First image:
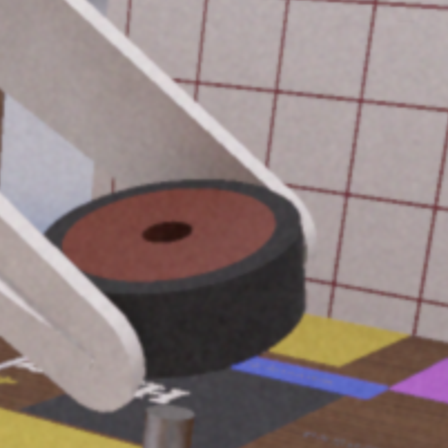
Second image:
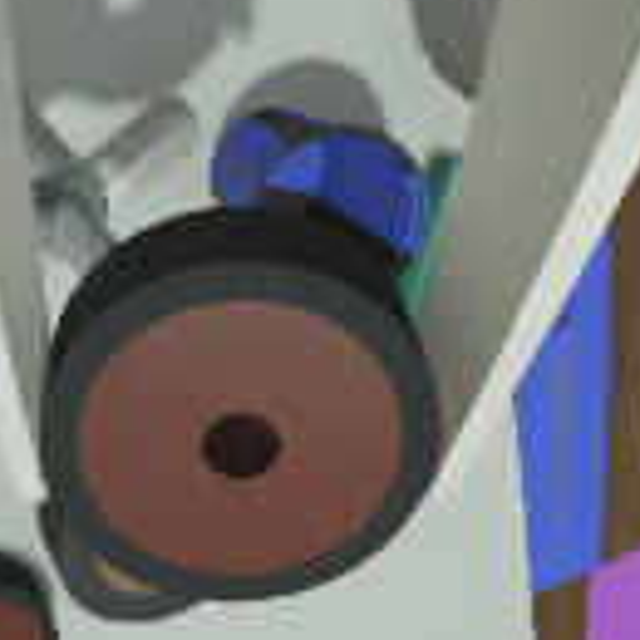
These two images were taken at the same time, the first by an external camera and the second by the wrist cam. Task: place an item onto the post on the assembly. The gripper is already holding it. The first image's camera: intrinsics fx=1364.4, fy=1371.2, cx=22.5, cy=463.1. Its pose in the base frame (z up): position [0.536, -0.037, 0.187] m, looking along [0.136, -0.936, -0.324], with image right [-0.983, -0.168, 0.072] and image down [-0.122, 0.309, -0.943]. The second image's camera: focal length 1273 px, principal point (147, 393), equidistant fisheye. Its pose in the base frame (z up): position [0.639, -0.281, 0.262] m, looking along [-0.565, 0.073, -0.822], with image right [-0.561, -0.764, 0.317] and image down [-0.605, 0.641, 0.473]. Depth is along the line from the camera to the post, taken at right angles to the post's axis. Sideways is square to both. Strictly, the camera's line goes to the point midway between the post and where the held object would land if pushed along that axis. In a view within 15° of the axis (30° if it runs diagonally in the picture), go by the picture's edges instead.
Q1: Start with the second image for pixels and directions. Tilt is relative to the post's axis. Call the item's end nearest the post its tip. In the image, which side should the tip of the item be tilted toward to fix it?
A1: Left

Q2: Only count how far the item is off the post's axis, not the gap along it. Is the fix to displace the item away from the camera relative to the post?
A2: Yes

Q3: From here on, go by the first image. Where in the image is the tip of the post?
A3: (170, 412)

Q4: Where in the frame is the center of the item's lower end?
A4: (176, 315)

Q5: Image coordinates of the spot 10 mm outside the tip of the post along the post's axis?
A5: (176, 358)

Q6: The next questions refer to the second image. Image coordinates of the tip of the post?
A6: (164, 347)

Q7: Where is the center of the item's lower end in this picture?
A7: (234, 375)

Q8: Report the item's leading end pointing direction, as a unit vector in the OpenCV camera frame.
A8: [0.01, -0.51, 0.86]

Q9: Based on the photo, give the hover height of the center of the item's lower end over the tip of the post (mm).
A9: 16.5 mm

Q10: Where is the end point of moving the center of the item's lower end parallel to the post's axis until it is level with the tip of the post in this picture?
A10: (188, 318)

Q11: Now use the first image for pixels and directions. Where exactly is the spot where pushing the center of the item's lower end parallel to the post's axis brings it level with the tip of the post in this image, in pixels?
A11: (166, 404)
